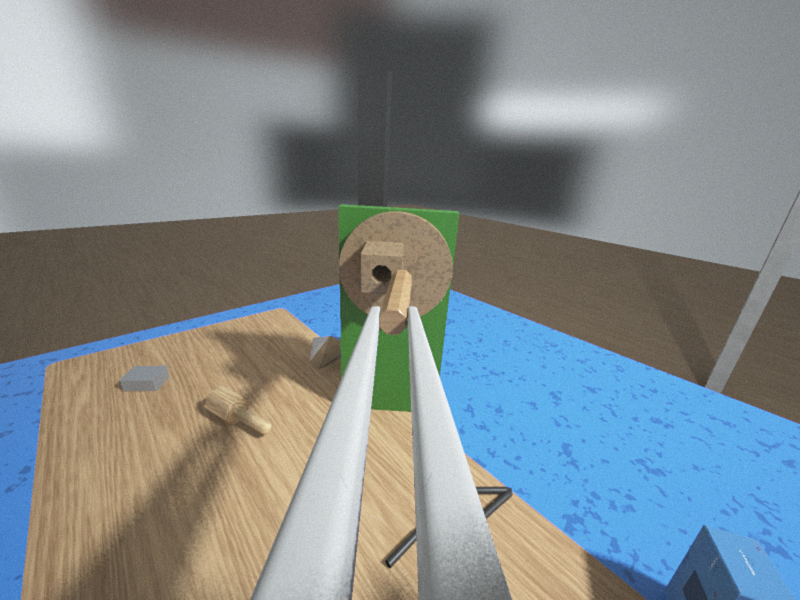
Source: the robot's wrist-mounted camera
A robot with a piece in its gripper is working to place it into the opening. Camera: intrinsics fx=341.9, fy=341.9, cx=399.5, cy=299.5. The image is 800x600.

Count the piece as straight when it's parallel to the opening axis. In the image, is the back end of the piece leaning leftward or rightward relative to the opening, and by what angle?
Leftward, 3°
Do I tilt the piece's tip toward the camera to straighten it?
Yes.
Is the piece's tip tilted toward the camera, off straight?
No.
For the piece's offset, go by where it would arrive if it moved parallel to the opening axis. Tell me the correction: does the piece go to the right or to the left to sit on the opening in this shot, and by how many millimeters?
To the left, 12.8 millimeters
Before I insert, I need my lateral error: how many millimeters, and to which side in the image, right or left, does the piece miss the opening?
12.8 mm, right
